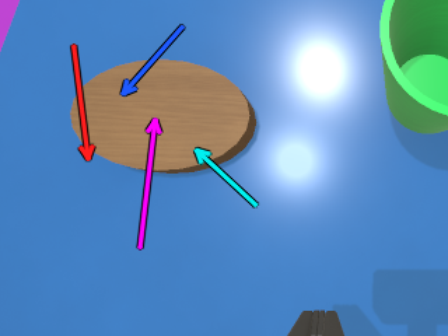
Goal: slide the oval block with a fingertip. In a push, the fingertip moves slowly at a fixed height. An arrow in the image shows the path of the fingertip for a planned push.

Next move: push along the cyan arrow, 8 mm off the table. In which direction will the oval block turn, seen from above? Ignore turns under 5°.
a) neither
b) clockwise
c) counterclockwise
a
